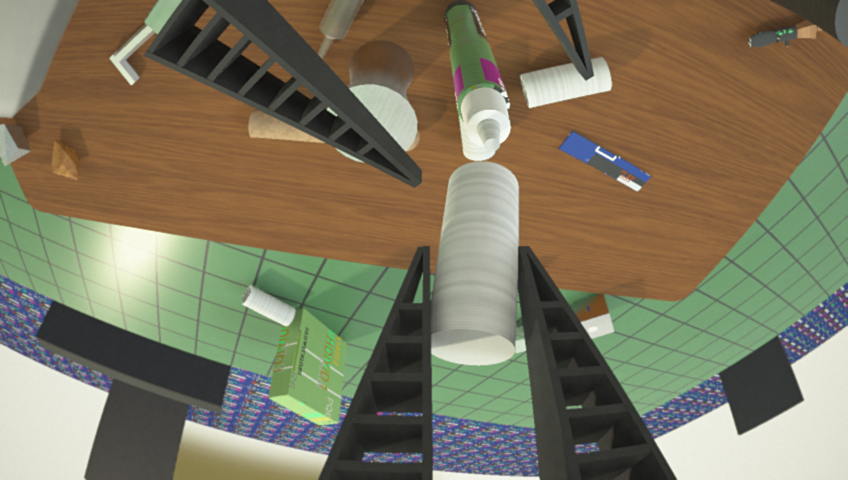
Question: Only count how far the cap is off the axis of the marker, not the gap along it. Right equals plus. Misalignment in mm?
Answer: -4.6 mm
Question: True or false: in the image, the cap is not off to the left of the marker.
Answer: False
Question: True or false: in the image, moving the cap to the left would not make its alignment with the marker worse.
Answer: False
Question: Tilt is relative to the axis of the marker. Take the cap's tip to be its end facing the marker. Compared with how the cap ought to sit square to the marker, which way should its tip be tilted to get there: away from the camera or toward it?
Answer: Away from the camera
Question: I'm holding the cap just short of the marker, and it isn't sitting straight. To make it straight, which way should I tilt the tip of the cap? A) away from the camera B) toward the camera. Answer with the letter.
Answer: A
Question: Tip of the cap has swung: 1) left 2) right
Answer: 2
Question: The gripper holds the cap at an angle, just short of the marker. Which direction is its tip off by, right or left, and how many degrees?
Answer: Right, 9 degrees
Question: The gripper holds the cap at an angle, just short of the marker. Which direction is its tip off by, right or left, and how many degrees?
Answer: Right, 9 degrees
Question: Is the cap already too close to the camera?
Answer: No
